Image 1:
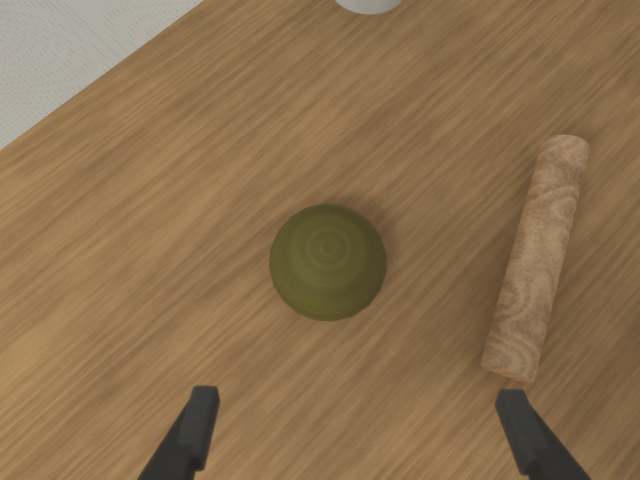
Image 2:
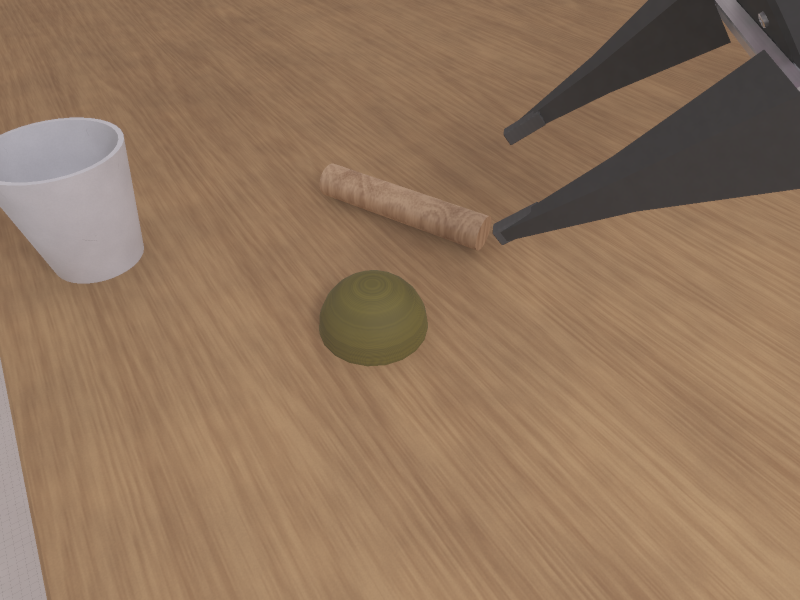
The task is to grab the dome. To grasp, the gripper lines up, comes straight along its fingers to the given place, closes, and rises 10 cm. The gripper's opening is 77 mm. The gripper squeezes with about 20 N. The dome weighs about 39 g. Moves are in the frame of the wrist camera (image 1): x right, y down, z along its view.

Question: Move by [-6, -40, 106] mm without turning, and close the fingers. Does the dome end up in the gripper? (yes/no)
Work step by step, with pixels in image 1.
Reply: Open fingertips: [255, 245] and [402, 246]
Their height above the table: 8 mm
Way in: clear.
The fingers overlap it by 31 mm from their tips.
Width at the pads: 60 mm
Once gripped, the pads press on it about 15° from head-on.
Weight: about 39 g
Center of mass: [328, 257]
The pads can hold that.
Answer: yes
